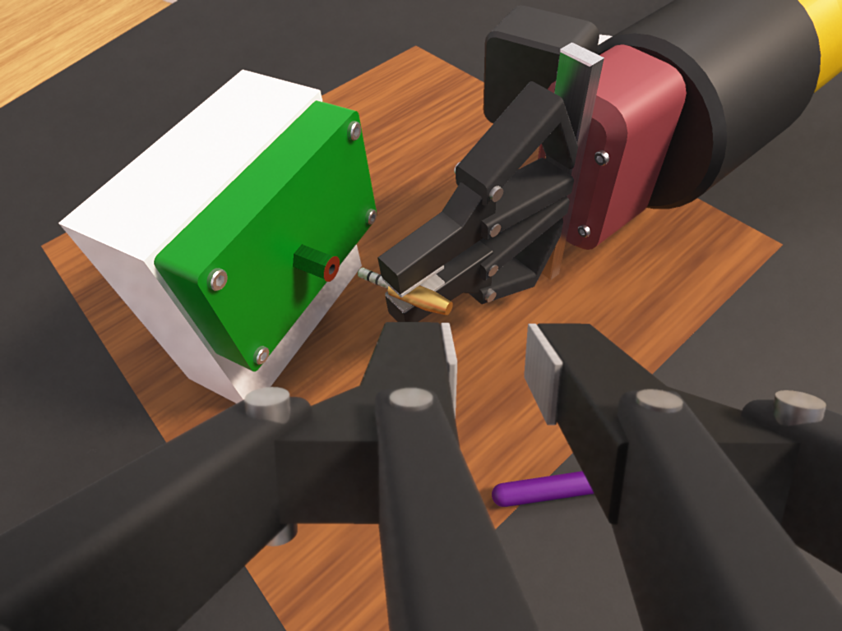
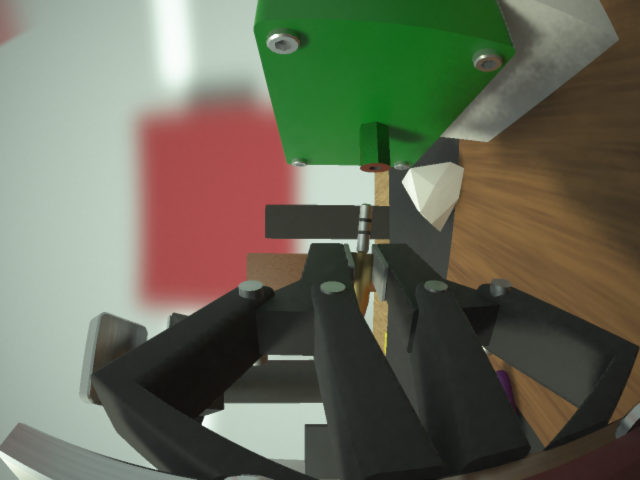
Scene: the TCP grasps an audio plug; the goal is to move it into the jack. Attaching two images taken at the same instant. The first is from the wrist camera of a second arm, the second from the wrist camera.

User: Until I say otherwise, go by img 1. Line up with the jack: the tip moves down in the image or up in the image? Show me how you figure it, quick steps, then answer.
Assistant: Tip at (360, 272), jack at (331, 269)
Gap along the axis ≈ 11.4 mm
Pushed straight in, it lands at (331, 261)
Its miss has a component of 7.4 px up in the image
Scale that way ≈ 2.92 px/mm
Offset = 7.4 / 2.92 = 2.5 mm
=> down
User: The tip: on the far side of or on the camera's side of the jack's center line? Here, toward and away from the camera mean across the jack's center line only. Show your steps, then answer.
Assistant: Img 1: tip at (360, 272), jack at (331, 269)
Img 2: tip at (366, 204), jack at (375, 168)
Let g be the gap along the axis, d the offset away from img 1's camera, and s the offset downward in img 1
s ≈ -2.5 mm
In img 1 it looks 9.0 mm out along the axis: 0.87 g + 0.49 d = 9.0
In img 2 it looks -2.8 mm across the axis (right is positive): 0.93 d + 0.37 s = -2.8
Solving: g = 11.5 mm, d = -2.0 mm
=> camera's side
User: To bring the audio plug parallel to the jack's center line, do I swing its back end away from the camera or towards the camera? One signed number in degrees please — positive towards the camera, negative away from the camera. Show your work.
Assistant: Tip at (360, 272)
30 mm back along its center line: (435, 303)
If it were straight, that would be at (440, 302)
The difference has a component of 3.4 px towards the camera
At about 0.97 px/mm, that's 3.4 / 0.97 = 3.5 mm
Its back end leans asin(3.5 / 30) = 7° that way, so its tip points away from the camera
=> -7
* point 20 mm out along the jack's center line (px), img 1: (381, 288)
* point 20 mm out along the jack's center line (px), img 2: (376, 234)
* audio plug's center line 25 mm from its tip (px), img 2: (358, 291)
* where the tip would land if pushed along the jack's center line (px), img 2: (365, 166)
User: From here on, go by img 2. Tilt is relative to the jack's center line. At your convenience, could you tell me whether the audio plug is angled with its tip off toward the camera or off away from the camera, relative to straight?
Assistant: Toward
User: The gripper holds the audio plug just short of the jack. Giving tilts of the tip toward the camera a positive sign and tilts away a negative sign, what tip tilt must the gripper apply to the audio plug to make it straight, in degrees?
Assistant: -4°
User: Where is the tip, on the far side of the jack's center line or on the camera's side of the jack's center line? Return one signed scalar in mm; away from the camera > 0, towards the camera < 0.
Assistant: -1.6
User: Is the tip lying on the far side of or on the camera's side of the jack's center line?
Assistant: camera's side
